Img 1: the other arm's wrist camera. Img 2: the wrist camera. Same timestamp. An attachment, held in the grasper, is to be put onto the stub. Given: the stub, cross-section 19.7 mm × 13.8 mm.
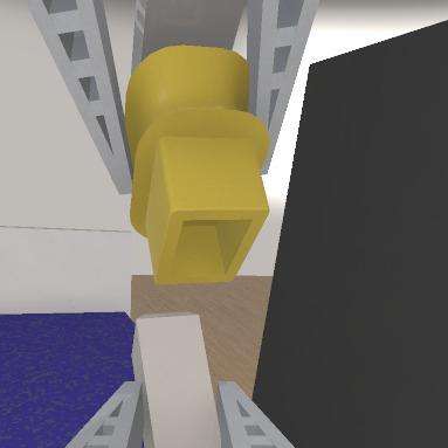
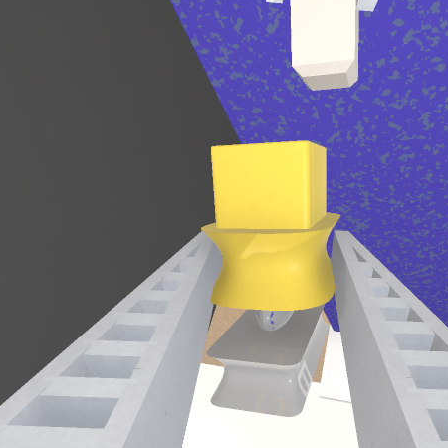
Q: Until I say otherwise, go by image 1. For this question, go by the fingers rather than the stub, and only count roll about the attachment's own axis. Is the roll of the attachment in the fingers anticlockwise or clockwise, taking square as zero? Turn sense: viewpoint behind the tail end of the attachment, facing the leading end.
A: anticlockwise
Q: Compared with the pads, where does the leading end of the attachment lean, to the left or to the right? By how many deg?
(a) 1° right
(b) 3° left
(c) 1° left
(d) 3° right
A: d
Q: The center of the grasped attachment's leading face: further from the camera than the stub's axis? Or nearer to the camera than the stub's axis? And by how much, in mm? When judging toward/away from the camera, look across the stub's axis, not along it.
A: nearer, 4.5 mm
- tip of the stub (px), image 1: (161, 328)
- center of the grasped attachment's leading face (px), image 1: (206, 251)
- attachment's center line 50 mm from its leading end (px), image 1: (174, 82)
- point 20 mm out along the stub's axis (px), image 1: (149, 255)
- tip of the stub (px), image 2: (327, 82)
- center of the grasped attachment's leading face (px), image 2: (273, 147)
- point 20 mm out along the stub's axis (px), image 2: (327, 166)
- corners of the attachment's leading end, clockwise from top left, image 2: (208, 146), (307, 140), (326, 147), (250, 152)
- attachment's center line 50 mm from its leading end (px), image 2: (280, 338)
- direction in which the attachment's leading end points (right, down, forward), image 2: [-0.04, -0.97, -0.22]
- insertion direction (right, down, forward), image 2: [-0.04, -0.97, -0.22]
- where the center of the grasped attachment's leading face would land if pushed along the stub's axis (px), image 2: (271, 80)
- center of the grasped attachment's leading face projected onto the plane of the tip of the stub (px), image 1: (218, 309)
